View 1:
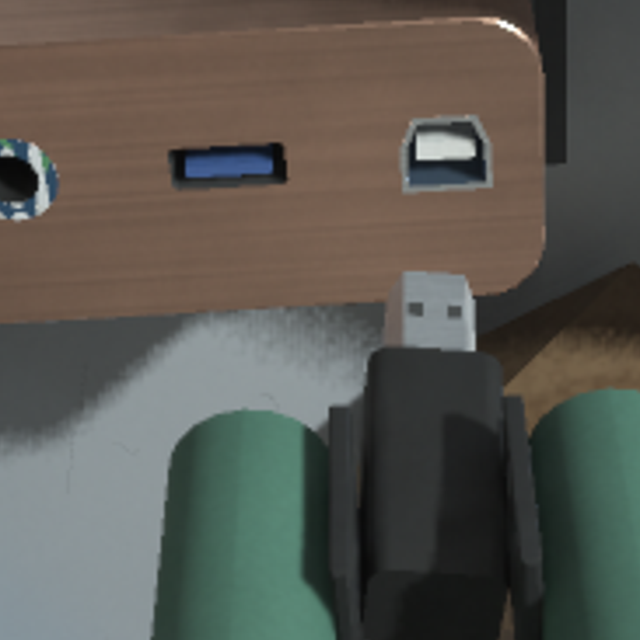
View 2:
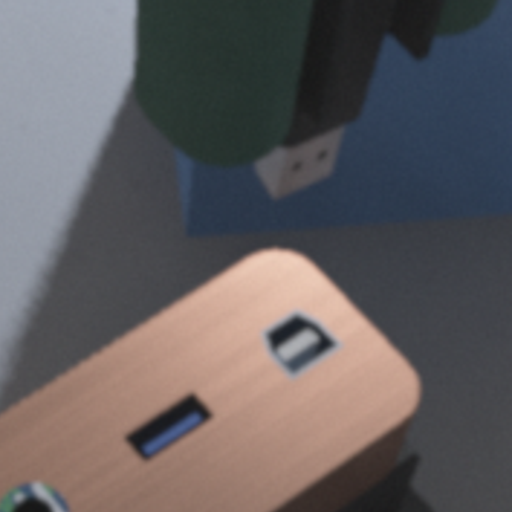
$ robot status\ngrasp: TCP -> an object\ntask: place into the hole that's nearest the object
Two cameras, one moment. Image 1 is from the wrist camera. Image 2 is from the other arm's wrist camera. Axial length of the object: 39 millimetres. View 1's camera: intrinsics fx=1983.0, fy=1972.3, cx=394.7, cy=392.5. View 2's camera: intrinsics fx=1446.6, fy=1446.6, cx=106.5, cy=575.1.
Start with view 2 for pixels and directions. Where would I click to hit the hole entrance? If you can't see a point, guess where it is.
[298, 341]
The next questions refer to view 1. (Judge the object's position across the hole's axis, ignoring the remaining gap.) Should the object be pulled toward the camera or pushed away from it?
pushed
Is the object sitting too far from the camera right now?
No
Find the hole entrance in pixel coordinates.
[445, 153]
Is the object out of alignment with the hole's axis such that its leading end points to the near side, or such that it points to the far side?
Near side
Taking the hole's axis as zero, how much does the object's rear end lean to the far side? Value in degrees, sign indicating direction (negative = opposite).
5.0
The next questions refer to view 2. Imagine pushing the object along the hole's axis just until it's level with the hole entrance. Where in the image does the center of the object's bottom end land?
[260, 326]
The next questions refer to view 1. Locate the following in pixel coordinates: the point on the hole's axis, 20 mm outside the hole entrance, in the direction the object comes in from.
[454, 253]
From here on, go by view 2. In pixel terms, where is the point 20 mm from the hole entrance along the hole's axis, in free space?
[315, 259]
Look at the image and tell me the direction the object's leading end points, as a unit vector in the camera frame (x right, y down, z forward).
[-0.03, 0.32, 0.95]
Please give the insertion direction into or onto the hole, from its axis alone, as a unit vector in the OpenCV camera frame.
[0.00, 0.40, 0.92]
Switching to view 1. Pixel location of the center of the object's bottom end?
[429, 301]
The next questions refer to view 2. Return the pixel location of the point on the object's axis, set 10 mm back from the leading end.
[299, 115]
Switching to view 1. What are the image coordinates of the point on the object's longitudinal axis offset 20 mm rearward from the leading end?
[431, 449]
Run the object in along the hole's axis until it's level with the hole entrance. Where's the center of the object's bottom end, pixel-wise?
[417, 112]
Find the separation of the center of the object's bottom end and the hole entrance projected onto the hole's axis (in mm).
36 mm
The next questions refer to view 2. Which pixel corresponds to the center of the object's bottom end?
[287, 165]
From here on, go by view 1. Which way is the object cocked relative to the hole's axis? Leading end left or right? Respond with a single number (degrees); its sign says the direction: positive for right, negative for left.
1.9
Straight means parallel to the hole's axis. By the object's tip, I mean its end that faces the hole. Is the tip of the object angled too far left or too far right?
Too far right
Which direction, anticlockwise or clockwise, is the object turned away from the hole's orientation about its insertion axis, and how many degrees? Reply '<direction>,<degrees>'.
clockwise,8.6
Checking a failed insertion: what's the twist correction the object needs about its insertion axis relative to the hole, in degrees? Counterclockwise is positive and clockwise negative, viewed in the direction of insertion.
8.6°
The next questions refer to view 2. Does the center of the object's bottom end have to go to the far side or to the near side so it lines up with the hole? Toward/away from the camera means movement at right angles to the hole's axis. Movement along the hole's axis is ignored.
Near side
